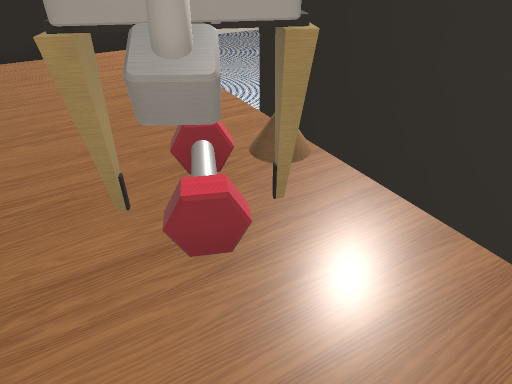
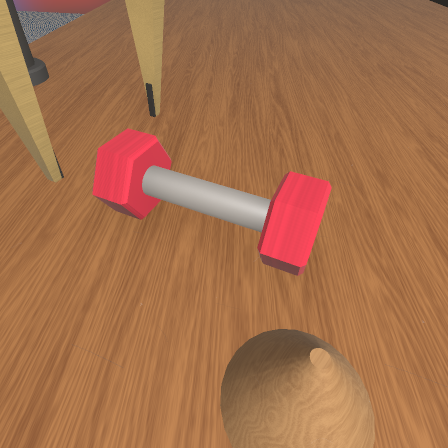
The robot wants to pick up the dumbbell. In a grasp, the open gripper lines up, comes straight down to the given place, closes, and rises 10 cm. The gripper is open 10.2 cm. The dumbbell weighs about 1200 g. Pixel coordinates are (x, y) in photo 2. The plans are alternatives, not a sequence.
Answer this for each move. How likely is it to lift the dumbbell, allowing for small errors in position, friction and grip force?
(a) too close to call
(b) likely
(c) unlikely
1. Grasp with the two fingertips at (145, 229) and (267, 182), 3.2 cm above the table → c
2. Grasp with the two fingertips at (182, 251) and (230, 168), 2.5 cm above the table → b
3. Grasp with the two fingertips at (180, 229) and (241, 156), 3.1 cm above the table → a
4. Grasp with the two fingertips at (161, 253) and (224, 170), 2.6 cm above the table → b
